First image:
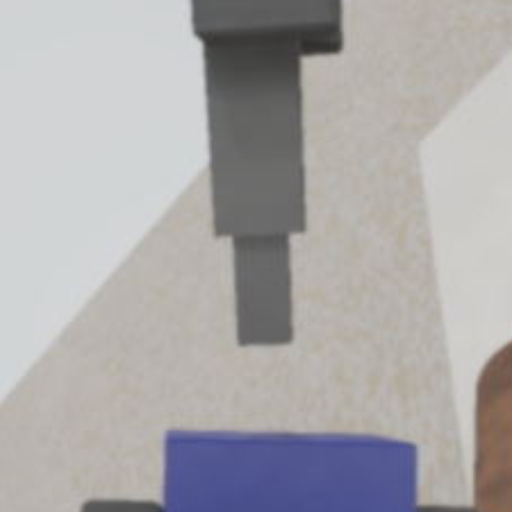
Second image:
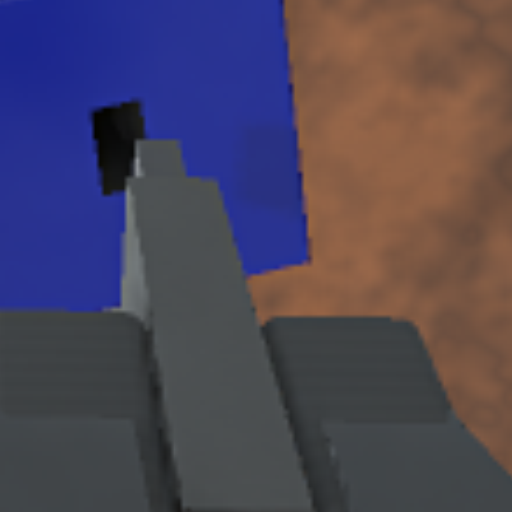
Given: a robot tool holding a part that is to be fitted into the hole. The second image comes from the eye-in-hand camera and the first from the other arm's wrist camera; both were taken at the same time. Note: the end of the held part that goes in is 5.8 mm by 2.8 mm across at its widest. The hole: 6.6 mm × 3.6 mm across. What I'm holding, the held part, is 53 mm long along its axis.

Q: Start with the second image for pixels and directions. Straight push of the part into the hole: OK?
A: Not yet. Swing the part's back end 10.4 deg to the right and 3.3 deg toward the bottom of the picture, pivoting on its leading end. Turn it 10.8 deg anticlockwise, as seen from its back end. Move the part 2 mm toward the bottom of the picture. Then slide it straight in.
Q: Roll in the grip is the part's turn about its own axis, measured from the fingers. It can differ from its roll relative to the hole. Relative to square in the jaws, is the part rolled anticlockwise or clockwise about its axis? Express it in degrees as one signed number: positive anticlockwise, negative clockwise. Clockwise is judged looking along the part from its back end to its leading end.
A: 0.0
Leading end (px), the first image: [265, 343]
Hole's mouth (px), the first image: [281, 435]
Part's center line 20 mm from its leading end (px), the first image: [257, 155]
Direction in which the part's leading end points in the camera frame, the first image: [0.05, 0.99, 0.16]
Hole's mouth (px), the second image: [121, 148]
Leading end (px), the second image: [153, 180]
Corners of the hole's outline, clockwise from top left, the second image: [90, 110], [140, 99], [152, 185], [102, 196]
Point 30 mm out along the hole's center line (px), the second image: [246, 350]
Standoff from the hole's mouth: 10 mm
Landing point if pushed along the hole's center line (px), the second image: [117, 122]
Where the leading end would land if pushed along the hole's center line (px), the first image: [263, 435]
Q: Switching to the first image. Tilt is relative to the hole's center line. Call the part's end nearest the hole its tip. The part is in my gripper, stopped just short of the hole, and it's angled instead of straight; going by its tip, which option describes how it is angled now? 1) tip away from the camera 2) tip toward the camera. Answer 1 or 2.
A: 1
